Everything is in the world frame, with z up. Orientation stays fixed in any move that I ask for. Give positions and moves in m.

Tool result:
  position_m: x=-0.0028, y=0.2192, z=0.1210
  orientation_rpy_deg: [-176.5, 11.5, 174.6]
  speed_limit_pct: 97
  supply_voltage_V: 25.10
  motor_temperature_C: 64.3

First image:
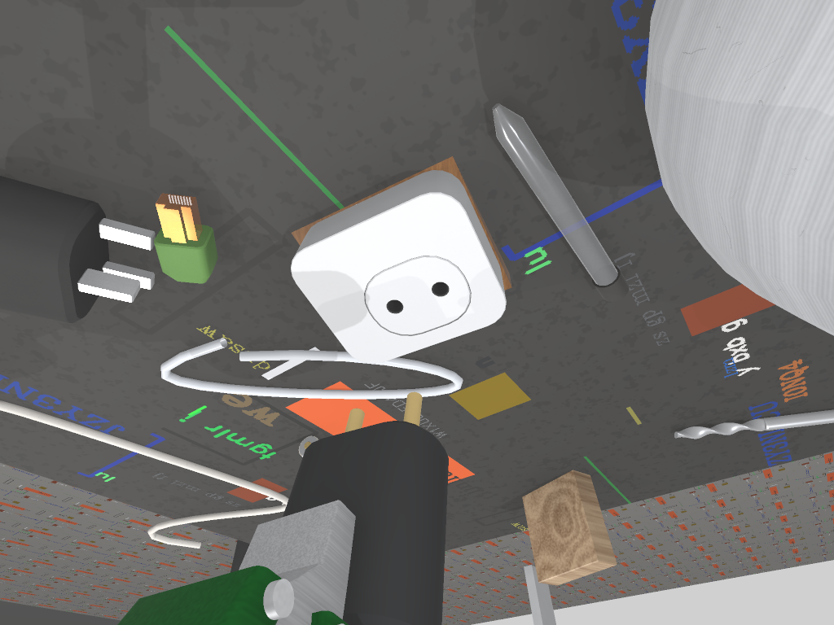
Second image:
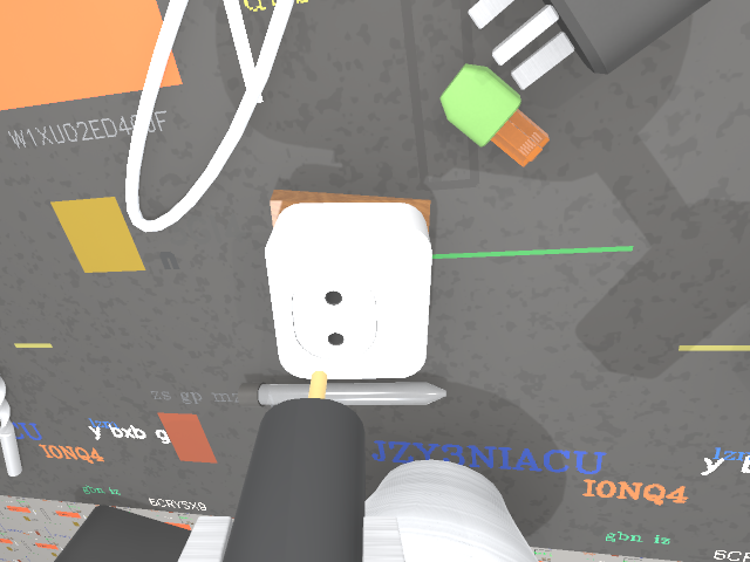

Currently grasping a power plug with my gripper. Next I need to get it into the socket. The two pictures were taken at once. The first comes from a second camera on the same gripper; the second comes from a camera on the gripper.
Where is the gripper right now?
x=-0.0028, y=0.2192, z=0.1210
